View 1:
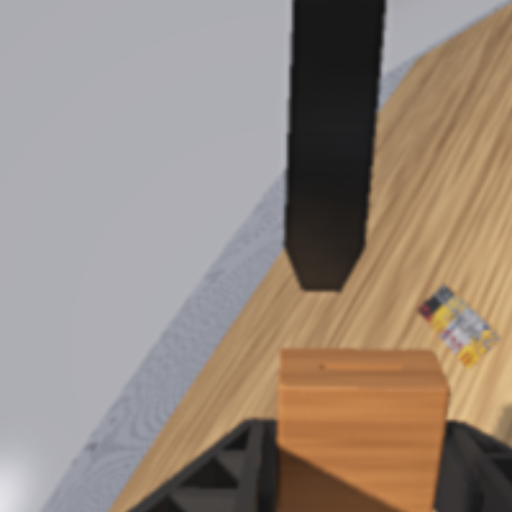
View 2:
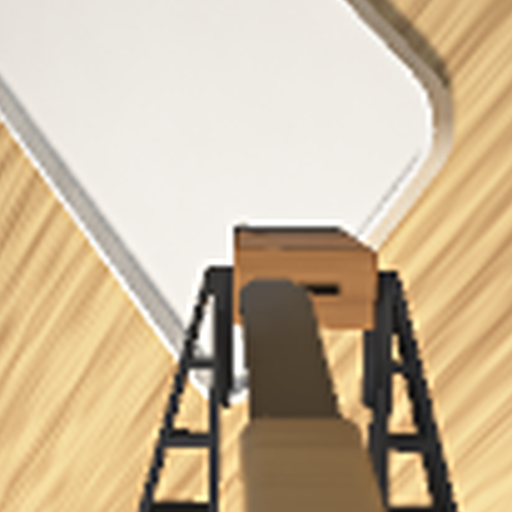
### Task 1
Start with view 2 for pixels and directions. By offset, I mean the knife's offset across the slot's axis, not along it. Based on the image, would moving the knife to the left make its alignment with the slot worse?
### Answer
Yes
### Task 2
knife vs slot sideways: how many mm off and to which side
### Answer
7 mm, left
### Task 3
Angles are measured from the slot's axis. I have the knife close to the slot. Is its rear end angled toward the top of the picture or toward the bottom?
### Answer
Bottom
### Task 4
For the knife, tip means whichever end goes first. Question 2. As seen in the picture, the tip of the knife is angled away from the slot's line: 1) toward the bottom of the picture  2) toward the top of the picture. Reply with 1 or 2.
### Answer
2
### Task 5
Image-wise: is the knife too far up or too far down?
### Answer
Too far up
